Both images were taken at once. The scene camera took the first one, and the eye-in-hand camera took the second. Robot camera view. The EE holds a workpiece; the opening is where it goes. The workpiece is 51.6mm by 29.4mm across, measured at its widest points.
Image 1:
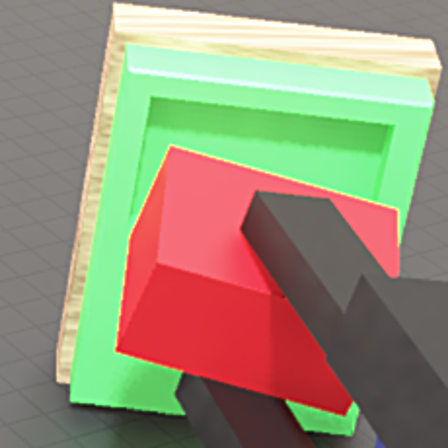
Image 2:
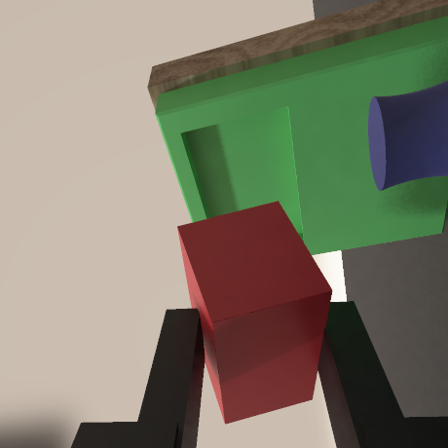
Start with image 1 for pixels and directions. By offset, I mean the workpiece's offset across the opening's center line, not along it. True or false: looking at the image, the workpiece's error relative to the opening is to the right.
False
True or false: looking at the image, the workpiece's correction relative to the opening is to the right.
True
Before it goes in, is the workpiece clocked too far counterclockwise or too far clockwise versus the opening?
clockwise
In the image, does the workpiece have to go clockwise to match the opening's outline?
No.
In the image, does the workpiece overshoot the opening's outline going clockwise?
Yes.
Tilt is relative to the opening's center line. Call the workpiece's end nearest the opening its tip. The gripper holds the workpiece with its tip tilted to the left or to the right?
The tip is tilted to the right.
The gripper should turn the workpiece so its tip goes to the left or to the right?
So the tip goes to the left.
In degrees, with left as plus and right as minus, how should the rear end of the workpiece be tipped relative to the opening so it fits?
-8.8°
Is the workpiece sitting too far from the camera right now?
No
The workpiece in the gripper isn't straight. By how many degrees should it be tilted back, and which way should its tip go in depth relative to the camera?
14.1°, tip away from the camera
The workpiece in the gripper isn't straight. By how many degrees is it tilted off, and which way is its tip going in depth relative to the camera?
14.1°, tip toward the camera
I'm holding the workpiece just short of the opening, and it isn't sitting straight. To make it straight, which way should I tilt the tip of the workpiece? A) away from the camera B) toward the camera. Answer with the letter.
A
